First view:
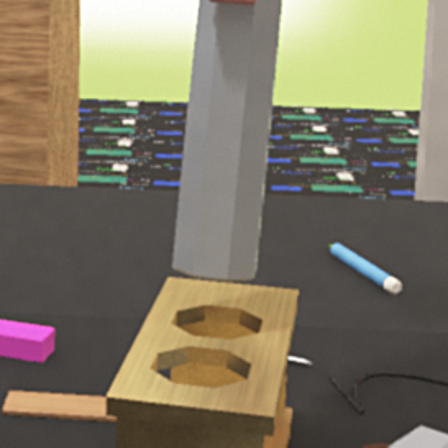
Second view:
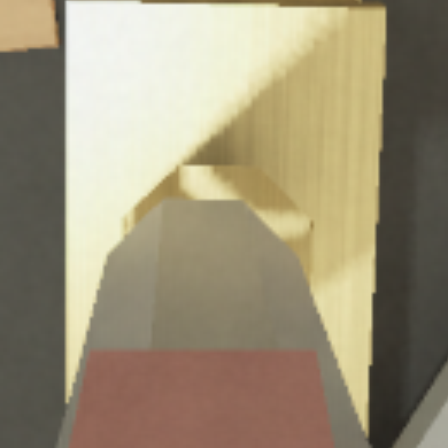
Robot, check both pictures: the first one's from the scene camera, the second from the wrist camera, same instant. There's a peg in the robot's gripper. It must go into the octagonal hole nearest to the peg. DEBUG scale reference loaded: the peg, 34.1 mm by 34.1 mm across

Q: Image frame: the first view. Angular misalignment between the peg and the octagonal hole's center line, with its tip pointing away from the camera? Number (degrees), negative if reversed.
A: -6.7
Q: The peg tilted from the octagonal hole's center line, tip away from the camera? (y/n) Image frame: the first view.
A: no
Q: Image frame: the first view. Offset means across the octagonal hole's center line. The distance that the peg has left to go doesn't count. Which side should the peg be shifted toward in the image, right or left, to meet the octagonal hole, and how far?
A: Right, 2 mm
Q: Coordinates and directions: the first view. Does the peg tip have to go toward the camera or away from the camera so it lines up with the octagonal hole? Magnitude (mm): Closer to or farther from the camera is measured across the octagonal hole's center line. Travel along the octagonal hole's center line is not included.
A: toward, 1 mm
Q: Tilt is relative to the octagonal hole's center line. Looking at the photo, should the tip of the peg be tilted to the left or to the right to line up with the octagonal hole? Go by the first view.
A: To the right.
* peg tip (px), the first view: (214, 271)
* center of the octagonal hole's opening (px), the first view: (217, 321)
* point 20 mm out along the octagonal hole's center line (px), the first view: (219, 276)
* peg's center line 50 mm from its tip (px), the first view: (225, 154)
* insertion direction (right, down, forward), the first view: [-0.02, 0.99, 0.15]
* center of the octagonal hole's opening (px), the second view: (216, 256)
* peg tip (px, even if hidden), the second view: (201, 291)
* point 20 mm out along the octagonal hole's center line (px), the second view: (214, 294)
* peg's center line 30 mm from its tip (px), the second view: (204, 338)
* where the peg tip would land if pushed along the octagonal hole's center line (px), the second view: (205, 251)
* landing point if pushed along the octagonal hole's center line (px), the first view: (212, 320)
